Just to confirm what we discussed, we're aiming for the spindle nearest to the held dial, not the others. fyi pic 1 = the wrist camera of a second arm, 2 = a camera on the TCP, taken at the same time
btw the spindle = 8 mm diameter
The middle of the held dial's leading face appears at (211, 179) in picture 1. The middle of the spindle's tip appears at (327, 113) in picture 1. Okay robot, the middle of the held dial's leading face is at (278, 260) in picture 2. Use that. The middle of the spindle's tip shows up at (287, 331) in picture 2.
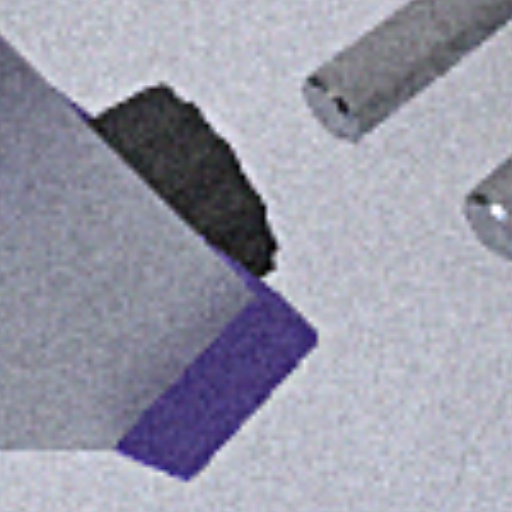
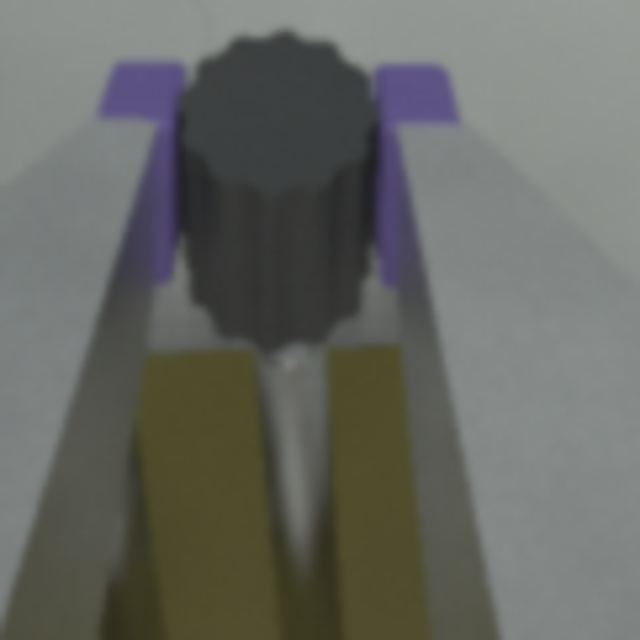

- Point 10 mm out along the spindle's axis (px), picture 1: (244, 176)
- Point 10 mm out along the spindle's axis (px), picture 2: (281, 262)
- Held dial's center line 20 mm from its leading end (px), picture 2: (278, 122)
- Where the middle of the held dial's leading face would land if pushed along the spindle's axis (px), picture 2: (286, 352)
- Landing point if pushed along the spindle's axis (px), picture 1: (322, 95)

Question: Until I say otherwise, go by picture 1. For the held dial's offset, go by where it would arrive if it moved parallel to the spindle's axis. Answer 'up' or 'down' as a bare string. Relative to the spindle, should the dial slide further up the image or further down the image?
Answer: down

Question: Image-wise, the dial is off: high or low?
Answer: High

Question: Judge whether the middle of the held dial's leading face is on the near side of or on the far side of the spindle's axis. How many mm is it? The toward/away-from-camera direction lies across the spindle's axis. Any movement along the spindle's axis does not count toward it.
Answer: Near side, 2 mm

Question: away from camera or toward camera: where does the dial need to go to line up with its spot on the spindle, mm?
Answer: away from camera, 2 mm

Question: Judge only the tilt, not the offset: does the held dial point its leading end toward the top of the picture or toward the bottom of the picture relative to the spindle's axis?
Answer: Down
